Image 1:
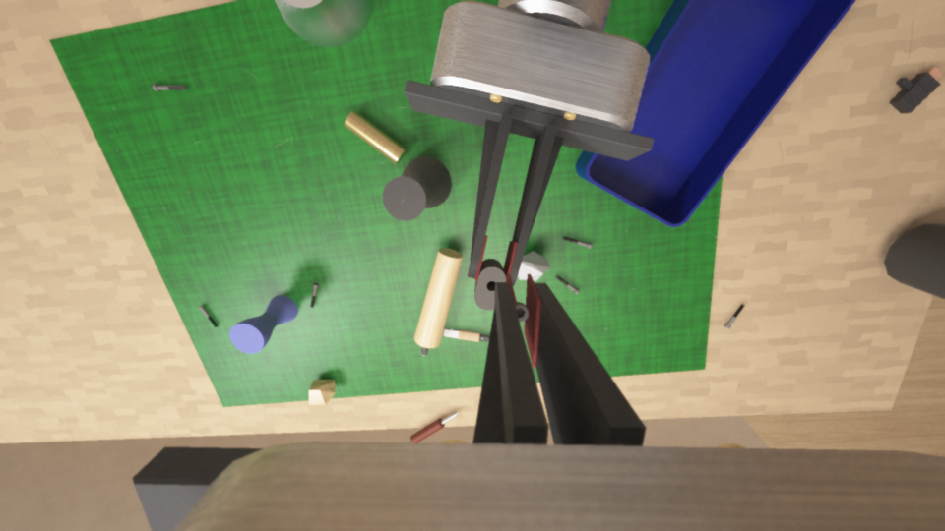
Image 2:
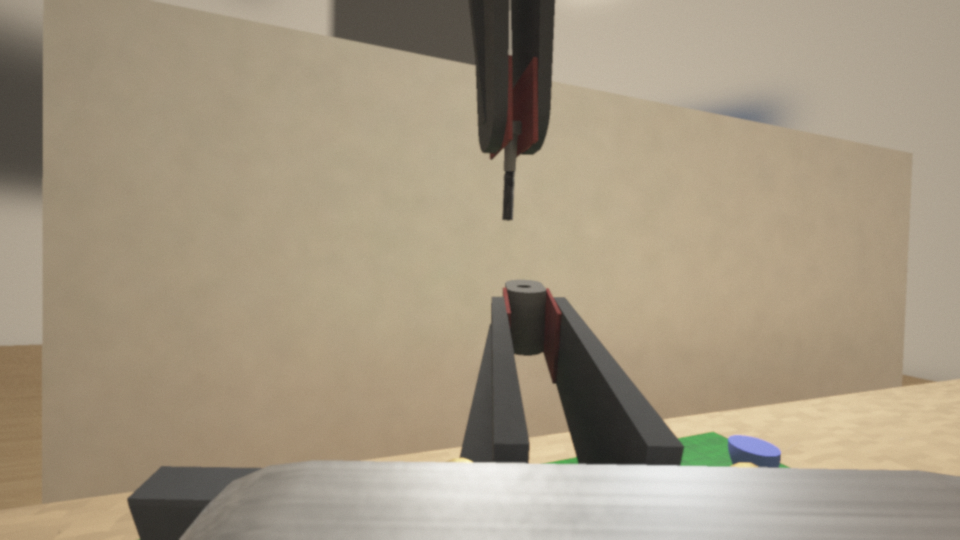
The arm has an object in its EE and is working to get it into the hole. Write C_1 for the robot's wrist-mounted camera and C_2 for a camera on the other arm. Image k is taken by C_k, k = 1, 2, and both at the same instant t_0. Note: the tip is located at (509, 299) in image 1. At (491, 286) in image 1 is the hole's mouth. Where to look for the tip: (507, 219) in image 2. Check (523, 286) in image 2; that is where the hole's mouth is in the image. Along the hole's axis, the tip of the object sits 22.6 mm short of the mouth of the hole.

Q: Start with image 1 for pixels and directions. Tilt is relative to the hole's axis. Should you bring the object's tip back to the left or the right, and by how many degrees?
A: The right, 4°

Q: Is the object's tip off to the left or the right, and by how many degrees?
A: The left, 4°

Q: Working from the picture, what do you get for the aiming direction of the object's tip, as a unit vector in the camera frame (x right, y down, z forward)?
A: [-0.01, -0.05, 1.00]

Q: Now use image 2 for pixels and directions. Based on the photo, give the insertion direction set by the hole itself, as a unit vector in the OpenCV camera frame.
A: [-0.01, 0.99, 0.16]

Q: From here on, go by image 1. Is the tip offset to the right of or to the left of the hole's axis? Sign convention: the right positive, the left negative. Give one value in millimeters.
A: 6.4

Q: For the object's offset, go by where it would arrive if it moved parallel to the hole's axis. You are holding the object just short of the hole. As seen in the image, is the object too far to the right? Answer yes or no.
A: Yes

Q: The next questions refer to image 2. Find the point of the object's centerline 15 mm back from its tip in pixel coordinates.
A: (509, 172)

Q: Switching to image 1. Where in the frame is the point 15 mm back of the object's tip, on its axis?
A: (514, 305)

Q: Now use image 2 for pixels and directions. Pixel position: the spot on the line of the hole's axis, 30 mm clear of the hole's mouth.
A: (526, 197)

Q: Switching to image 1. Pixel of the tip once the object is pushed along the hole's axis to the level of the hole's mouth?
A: (505, 285)

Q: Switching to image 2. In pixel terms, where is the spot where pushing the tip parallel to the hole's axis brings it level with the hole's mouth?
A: (506, 287)

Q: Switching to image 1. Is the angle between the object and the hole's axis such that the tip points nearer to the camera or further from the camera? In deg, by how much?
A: 9° further

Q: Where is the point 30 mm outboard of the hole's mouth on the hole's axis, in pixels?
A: (494, 306)

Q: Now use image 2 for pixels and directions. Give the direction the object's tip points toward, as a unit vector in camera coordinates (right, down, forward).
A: [-0.02, 0.95, 0.33]

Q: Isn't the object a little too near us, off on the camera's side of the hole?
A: Yes

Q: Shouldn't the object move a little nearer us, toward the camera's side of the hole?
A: No
